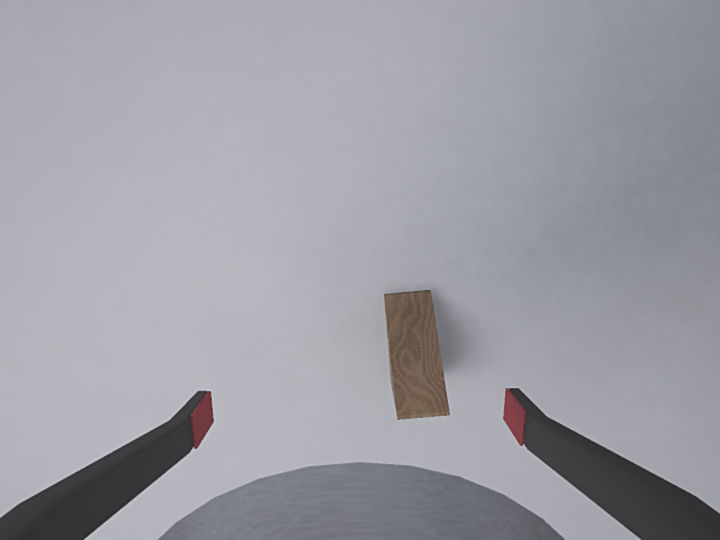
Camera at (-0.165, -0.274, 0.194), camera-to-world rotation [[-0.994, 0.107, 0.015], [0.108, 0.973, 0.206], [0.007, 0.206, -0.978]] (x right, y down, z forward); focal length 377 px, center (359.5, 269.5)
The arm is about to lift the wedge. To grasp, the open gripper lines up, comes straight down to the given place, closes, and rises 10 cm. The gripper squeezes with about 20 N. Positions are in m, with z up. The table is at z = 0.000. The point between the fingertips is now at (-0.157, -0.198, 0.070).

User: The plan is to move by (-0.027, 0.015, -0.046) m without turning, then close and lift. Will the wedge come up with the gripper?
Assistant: Yes.

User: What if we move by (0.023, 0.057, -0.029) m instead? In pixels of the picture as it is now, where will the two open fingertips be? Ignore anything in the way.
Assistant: (209, 485) and (434, 483)

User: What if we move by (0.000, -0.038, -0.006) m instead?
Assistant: (198, 300) and (494, 298)

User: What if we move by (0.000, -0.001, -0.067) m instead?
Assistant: (259, 335) and (456, 333)

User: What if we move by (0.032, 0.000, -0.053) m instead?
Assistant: (188, 354) and (399, 352)
